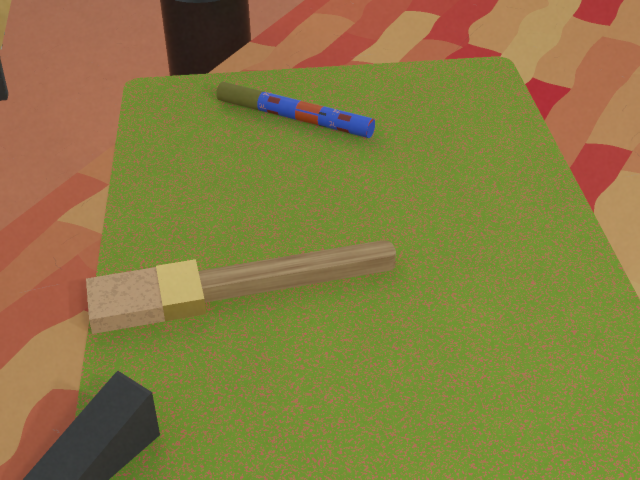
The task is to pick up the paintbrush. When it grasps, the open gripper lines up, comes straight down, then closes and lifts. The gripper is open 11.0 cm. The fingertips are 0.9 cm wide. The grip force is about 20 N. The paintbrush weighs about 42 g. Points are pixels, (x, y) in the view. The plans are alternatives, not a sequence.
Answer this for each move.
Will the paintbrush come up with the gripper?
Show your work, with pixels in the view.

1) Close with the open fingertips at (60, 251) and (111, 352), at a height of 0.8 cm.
Way in: clear.
The fingers overlap it by 0.4 cm from their tips.
They only catch its edge, so the first finger pushes it aside.
Answer: No.

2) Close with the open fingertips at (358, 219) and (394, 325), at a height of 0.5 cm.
Way in: clear.
The fingers overlap it by 0.7 cm from their tips.
Width at the pads: 1.7 cm
Once gripped, the pads press on it head-on.
Weight: about 42 g
Center of mass: (216, 283), 10.4 cm horizontally from the middle of where it's gripped
The pads can hold that.
Answer: Yes.

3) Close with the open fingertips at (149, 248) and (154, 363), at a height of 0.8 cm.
Way in: clear.
The fingers overlap it by 0.5 cm from their tips.
Width at the pads: 4.0 cm
Once gripped, the pads press on it head-on.
Weight: about 42 g
Center of mass: (216, 283), 4.1 cm horizontally from the middle of where it's gripped
The pads can hold that.
Answer: Yes.

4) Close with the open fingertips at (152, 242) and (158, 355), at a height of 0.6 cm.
Way in: clear.
The fingers overlap it by 0.7 cm from their tips.
Width at the pads: 4.0 cm
Once gripped, the pads press on it head-on.
Weight: about 42 g
Center of mass: (216, 283), 3.8 cm horizontally from the middle of where it's gripped
The pads can hold that.
Answer: Yes.

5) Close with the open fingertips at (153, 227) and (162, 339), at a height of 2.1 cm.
Way in: clear.
Between the pads: nothing. They close 0.8 cm short of it.
Answer: No.

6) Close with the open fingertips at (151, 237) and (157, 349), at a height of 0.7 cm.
Way in: clear.
The fingers overlap it by 0.6 cm from their tips.
Width at the pads: 4.0 cm
Once gripped, the pads press on it head-on.
Weight: about 42 g
Center of mass: (216, 283), 3.9 cm horizontally from the middle of where it's gripped
The pads can hold that.
Answer: Yes.
